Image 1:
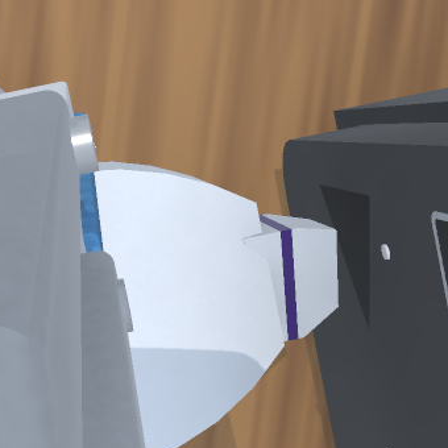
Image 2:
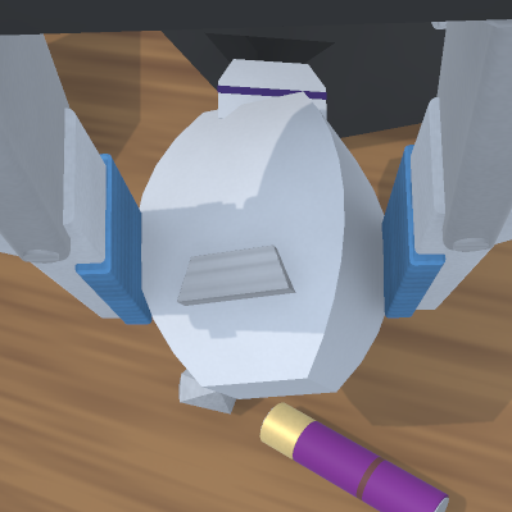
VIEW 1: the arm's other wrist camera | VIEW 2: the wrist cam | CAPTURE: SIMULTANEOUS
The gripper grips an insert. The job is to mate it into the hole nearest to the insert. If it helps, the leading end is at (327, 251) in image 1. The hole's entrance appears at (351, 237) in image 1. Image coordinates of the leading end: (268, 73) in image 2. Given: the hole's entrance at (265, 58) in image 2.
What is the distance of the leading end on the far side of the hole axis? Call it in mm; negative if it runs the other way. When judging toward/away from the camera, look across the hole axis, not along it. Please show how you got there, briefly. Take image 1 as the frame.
Image 1: leading end at (327, 251), hole at (351, 237)
Image 2: leading end at (268, 73), hole at (265, 58)
Let g be the gap along the axis, d the offset away from image 1's camera, and s the offset downward in image 1
s ≈ 1.3 mm
In image 1 it looks 3.7 mm out along the axis: 0.97 g + 0.26 d = 3.7
In image 2 it looks 0.4 mm across the axis (right is positive): 0.55 d + 0.84 s = 0.4
Solving: g = 4.2 mm, d = -1.3 mm
Answer: -1.3

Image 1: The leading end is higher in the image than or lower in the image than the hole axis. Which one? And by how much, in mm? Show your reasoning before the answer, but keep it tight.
Leading end at (327, 251), hole at (351, 237)
Gap along the axis ≈ 4.2 mm
Pushed straight in, it lands at (355, 246)
Its miss has a component of 9.2 px down in the image
Scale that way ≈ 6.85 px/mm
Offset = 9.2 / 6.85 = 1.3 mm
Answer: 1.3 mm lower
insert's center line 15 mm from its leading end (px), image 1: (227, 271)
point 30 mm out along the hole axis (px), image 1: (152, 277)
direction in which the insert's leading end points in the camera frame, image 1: [0.98, -0.20, -0.03]
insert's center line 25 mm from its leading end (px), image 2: (269, 192)
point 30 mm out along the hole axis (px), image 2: (266, 200)
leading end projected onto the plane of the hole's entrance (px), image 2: (268, 53)
